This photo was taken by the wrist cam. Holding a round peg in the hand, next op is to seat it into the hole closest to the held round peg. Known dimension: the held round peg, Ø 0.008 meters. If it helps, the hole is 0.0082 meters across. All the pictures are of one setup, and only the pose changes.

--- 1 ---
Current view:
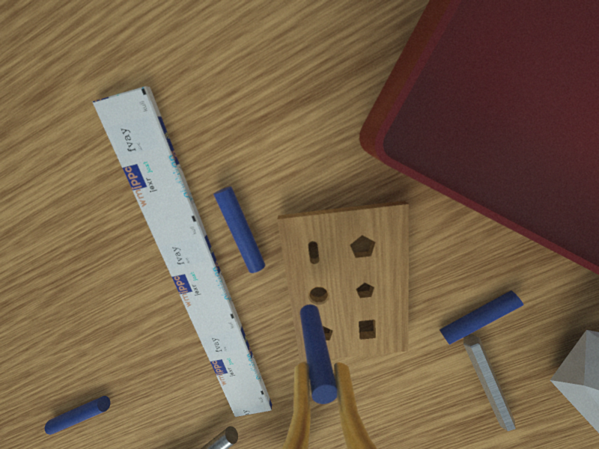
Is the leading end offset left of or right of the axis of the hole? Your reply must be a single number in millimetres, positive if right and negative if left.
-5

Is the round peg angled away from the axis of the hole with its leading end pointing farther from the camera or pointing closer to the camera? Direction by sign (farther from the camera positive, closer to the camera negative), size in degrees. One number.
-2

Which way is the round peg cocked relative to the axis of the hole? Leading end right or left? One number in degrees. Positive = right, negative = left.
-5

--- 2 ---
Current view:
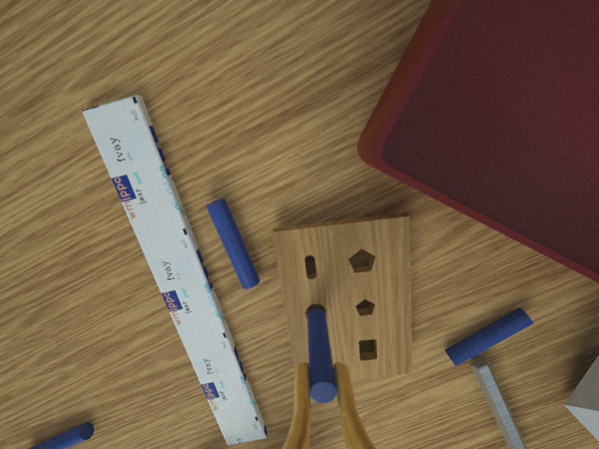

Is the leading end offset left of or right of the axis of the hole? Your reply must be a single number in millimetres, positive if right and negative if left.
0

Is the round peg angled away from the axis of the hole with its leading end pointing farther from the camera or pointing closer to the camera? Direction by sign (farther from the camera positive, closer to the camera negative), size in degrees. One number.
0

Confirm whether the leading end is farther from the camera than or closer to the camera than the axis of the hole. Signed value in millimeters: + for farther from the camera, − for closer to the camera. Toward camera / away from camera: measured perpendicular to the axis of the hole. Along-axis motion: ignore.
0

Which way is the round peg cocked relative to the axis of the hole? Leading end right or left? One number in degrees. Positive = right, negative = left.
0

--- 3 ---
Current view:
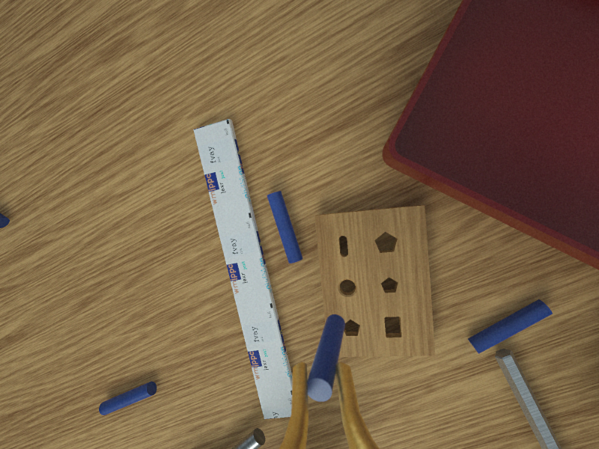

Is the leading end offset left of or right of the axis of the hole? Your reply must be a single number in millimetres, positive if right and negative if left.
-4

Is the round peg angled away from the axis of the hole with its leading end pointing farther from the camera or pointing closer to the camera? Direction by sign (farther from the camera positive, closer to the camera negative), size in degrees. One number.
-7

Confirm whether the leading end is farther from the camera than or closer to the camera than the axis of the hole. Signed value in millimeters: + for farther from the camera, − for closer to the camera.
6

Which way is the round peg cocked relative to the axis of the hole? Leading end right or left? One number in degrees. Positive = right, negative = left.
4

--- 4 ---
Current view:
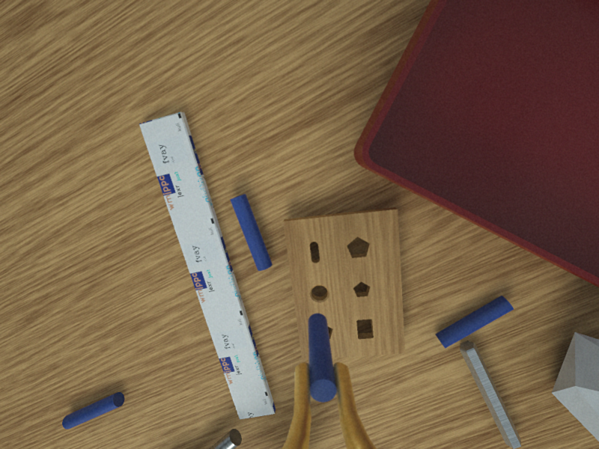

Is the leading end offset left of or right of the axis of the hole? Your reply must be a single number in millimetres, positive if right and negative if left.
-1

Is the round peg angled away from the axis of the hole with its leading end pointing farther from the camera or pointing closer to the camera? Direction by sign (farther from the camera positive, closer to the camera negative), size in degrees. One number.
0

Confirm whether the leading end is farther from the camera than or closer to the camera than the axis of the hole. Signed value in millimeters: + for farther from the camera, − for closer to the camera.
1

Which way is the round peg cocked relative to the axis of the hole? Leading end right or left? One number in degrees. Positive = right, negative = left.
-2

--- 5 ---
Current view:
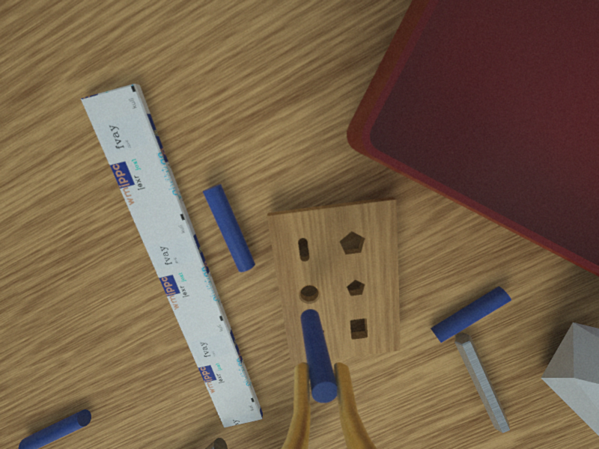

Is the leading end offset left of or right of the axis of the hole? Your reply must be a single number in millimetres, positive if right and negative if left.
-1

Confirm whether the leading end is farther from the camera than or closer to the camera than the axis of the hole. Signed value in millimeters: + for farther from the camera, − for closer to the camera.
4

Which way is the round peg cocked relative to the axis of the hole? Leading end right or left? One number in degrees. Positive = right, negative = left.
-3

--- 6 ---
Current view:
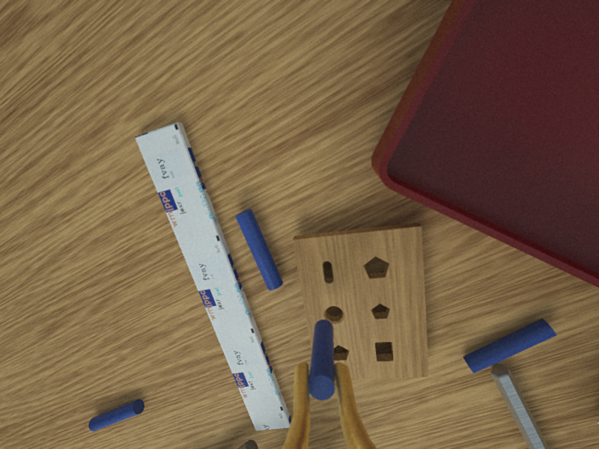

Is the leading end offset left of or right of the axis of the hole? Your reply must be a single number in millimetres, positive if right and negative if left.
-4

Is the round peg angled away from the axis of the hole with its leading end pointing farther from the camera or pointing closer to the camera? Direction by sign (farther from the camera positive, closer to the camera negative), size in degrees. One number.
11

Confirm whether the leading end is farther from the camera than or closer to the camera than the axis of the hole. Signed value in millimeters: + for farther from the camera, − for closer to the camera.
-1

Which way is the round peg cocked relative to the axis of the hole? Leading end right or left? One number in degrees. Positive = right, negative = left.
-2

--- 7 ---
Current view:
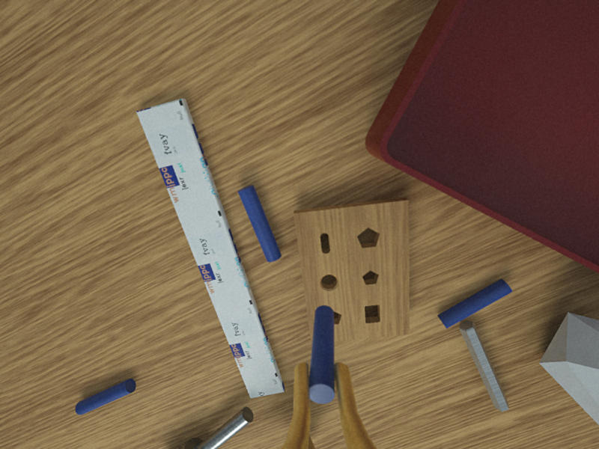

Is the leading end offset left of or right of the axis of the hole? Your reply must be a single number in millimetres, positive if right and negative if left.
-4

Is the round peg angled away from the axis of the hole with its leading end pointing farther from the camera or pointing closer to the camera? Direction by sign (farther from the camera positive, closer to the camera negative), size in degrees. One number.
-1

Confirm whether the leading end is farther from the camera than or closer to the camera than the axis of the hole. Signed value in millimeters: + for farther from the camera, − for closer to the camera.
-3

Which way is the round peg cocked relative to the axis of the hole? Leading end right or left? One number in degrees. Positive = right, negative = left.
6

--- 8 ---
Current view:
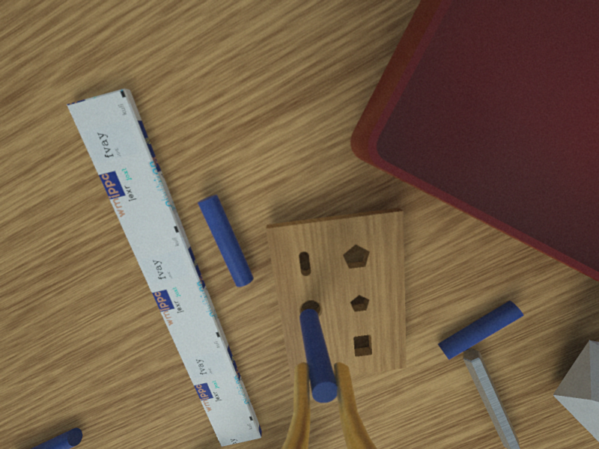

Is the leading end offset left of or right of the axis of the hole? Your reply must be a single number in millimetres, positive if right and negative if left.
-1

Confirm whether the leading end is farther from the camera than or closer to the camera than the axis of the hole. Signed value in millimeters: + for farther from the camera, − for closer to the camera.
2

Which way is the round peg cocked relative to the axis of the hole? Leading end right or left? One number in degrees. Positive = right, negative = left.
-4
